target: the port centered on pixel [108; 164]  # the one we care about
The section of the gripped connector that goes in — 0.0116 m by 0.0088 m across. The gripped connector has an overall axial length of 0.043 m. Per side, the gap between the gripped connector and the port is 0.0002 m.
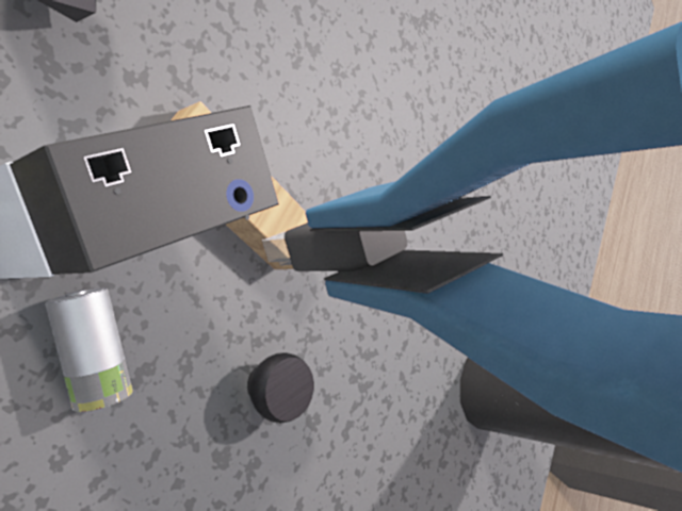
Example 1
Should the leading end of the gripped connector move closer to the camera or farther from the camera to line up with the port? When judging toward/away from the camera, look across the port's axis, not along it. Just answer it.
closer
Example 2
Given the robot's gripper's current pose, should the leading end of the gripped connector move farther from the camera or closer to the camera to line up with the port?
closer
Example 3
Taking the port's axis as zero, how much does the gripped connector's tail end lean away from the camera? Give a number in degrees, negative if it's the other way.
-4
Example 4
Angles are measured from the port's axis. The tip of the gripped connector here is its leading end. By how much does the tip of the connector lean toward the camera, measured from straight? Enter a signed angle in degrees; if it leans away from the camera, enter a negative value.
-4°
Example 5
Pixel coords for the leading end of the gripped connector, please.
[280, 244]
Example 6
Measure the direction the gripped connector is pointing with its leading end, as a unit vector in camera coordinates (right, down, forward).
[-0.65, 0.03, 0.76]
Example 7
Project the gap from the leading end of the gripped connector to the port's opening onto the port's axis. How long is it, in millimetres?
44 mm
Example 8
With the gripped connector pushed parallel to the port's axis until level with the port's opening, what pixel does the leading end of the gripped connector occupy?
[201, 251]
